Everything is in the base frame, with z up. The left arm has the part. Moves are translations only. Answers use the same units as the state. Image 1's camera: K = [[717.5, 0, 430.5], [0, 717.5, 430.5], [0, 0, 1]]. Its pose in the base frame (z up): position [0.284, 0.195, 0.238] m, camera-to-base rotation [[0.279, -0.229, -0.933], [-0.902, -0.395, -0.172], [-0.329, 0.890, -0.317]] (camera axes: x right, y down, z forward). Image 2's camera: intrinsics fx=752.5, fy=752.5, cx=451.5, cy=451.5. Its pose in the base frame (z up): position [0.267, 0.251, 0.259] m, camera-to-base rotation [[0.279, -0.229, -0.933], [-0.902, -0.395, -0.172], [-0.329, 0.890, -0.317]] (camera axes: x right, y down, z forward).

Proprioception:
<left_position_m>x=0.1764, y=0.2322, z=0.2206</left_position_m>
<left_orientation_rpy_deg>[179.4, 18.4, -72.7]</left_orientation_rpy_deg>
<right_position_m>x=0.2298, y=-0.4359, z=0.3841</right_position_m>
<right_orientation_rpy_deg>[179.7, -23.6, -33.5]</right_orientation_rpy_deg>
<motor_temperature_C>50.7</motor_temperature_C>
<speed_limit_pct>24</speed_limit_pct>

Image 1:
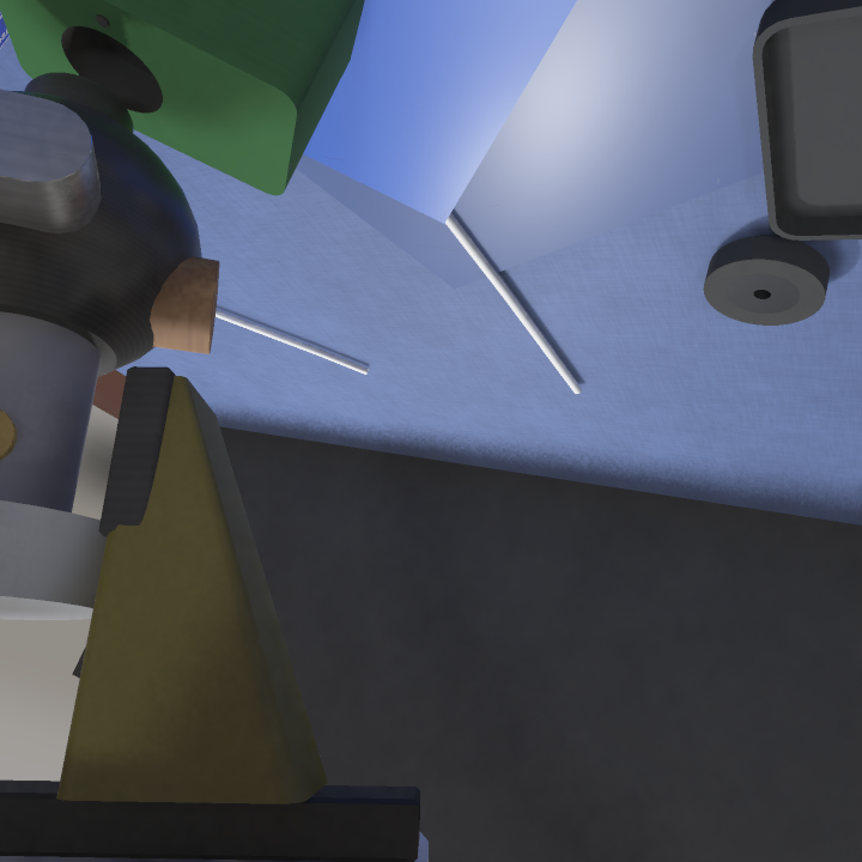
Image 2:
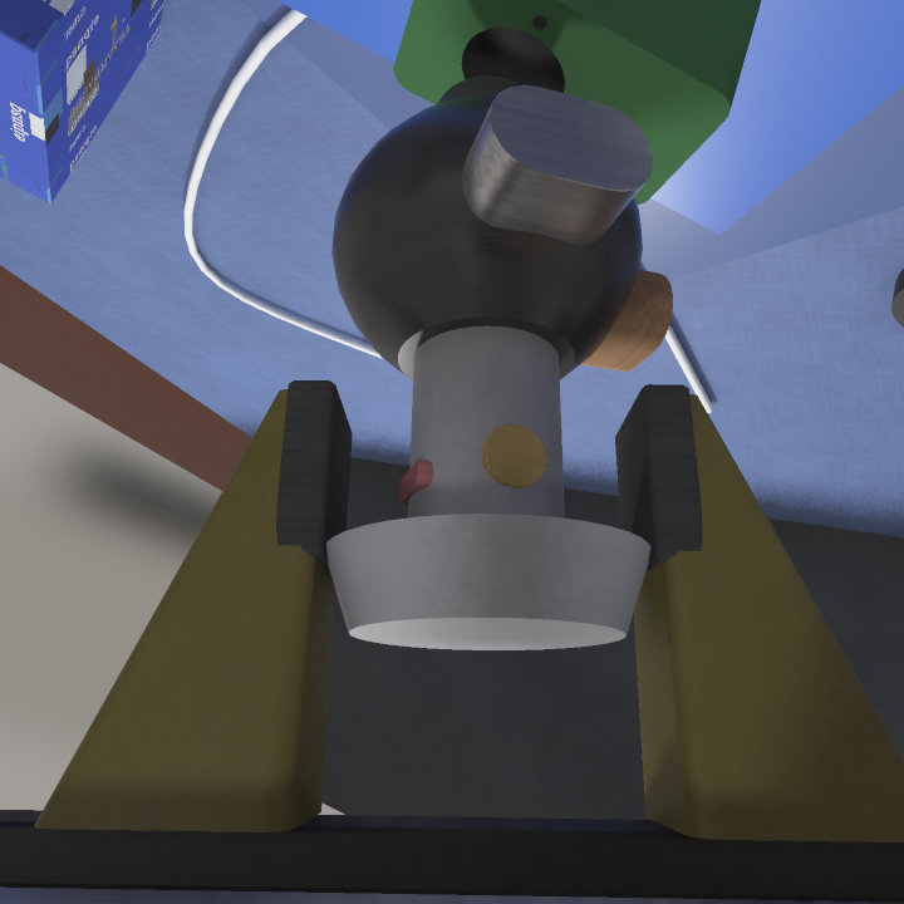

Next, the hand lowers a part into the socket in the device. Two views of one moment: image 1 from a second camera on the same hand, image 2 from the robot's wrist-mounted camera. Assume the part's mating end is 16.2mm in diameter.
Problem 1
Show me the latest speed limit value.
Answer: 24%
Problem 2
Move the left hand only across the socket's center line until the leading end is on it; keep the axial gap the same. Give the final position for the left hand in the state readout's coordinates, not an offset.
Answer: x=0.1774, y=0.2308, z=0.2206
